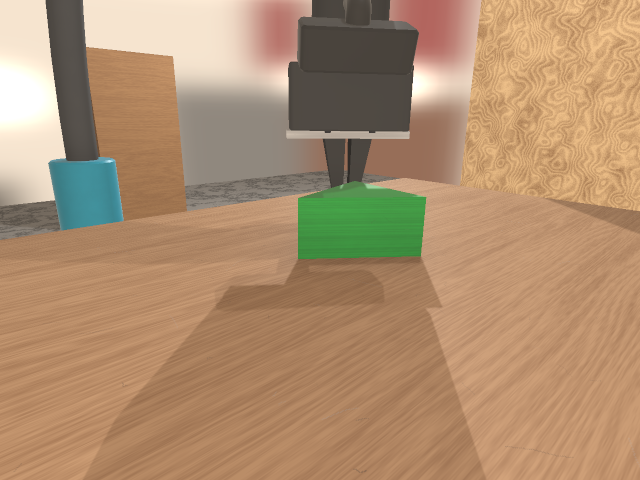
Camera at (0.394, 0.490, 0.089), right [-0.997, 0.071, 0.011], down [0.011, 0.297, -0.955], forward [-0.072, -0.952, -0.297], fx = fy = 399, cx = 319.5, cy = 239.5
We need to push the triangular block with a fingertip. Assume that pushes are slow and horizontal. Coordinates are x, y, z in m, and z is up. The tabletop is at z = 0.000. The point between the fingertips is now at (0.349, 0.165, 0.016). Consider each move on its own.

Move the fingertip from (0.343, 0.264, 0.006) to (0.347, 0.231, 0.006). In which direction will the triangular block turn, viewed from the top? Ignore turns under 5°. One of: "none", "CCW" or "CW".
none

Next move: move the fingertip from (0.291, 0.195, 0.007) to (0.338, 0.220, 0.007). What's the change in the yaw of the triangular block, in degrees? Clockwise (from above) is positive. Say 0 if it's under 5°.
0

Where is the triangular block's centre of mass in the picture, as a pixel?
(358, 219)

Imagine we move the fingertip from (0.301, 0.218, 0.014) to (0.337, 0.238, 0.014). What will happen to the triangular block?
It slides, and turns clockwise by about 40° (seen from above).

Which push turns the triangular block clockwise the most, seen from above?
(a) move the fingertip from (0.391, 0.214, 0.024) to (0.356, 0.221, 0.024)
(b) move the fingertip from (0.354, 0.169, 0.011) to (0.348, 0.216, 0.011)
(b)
